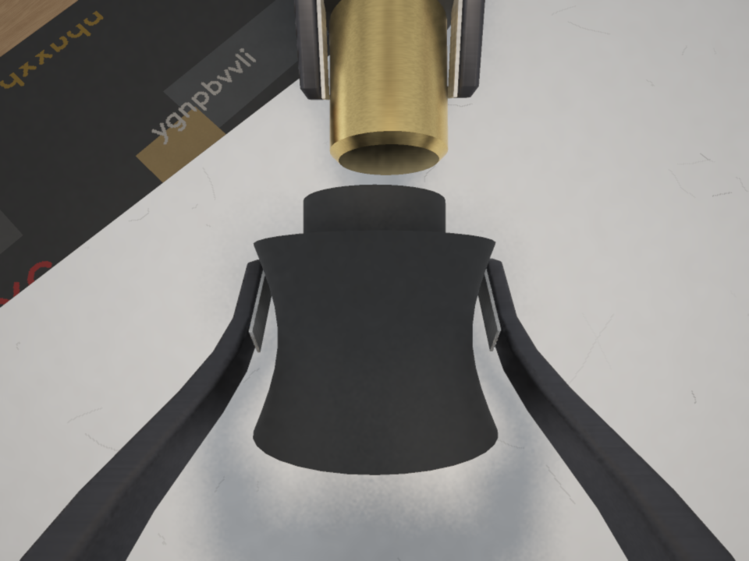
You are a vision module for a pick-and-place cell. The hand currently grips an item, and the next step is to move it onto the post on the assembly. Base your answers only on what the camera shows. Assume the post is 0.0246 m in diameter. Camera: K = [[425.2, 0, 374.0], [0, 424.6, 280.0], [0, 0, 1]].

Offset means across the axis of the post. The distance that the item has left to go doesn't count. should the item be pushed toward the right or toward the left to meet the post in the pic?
toward the right

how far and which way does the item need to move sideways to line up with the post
3.3 mm right

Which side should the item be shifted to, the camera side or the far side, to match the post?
The camera side, 12.1 mm.

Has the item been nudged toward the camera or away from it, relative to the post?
Away from it

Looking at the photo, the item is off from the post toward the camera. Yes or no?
No
